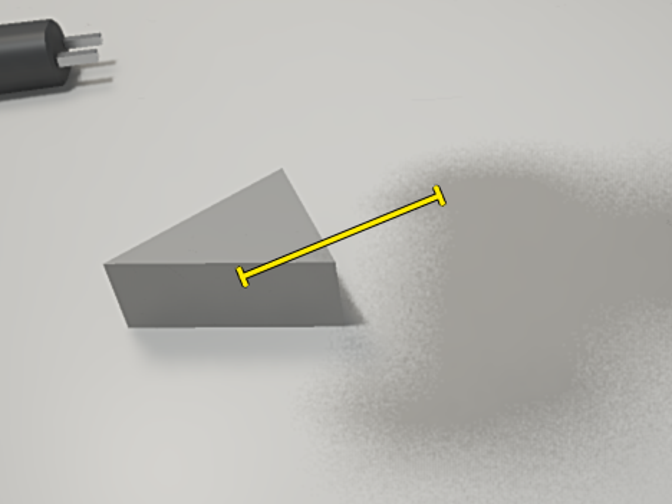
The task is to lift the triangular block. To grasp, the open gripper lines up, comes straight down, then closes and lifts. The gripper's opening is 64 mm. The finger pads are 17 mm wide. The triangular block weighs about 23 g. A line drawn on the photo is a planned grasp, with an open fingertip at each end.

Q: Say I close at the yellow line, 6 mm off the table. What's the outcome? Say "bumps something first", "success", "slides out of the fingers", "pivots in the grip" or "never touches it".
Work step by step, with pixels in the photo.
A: Open fingertips: [242, 276] and [439, 195]
Way in: a finger hits the triangular block at [238, 251].
Answer: bumps something first
